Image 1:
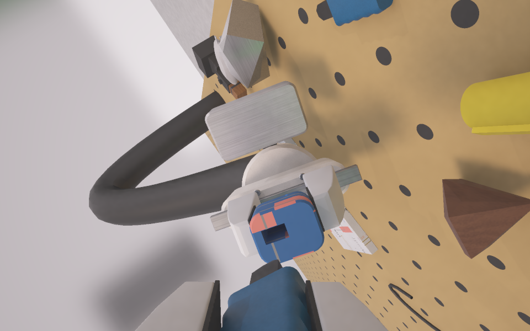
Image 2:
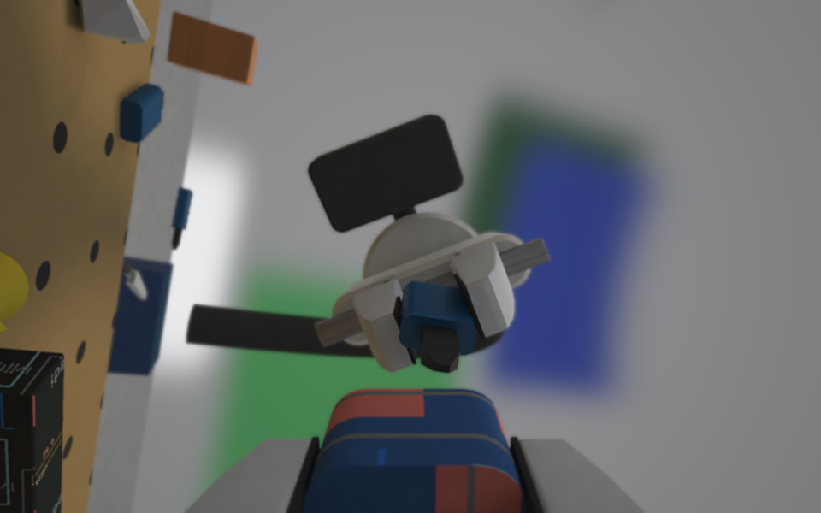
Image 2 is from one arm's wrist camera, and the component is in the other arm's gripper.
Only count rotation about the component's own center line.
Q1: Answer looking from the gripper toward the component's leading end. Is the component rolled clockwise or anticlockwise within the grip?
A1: Anticlockwise
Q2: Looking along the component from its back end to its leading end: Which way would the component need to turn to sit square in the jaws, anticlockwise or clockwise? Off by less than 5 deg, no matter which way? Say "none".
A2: Clockwise
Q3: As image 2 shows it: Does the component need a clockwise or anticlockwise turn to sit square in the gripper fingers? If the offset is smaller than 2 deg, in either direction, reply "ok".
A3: Anticlockwise
